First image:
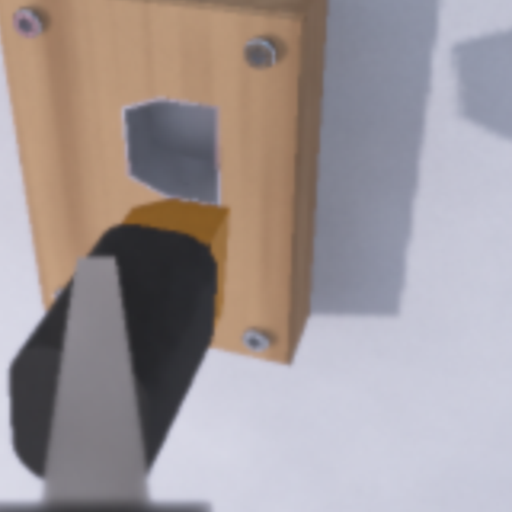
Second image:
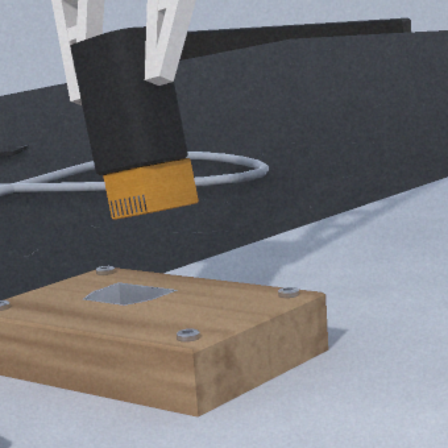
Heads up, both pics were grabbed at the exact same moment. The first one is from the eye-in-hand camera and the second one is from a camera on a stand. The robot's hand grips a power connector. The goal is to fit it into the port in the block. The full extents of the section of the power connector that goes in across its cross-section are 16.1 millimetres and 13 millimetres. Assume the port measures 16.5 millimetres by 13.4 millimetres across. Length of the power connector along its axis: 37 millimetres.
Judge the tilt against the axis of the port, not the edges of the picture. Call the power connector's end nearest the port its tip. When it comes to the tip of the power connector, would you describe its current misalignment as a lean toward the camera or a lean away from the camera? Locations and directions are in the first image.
Away
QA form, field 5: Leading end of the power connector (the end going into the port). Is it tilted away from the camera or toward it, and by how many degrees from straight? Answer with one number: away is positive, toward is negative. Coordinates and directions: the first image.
11°
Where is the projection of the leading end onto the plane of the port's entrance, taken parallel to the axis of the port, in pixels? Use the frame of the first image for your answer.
[217, 177]
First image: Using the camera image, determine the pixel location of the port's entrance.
[171, 150]
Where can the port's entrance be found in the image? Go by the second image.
[125, 294]
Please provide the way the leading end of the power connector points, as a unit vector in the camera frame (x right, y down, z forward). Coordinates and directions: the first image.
[0.34, -0.48, 0.81]
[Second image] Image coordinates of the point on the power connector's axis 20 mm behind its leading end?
[132, 119]
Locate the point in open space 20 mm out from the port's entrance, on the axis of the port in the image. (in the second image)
[116, 202]
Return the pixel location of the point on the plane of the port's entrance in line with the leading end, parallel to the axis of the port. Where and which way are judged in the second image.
[158, 288]
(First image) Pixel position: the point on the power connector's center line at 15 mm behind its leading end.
[143, 312]
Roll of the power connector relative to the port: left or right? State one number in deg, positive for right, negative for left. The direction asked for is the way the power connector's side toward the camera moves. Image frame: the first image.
1
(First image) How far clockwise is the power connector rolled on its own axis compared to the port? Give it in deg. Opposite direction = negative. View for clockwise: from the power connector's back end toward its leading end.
1
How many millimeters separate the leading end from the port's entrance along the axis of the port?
16.9 mm
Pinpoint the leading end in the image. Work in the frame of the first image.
[178, 252]
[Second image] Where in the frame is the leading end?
[151, 212]
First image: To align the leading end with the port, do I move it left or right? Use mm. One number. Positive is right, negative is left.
-7.6
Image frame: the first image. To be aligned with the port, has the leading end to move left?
yes
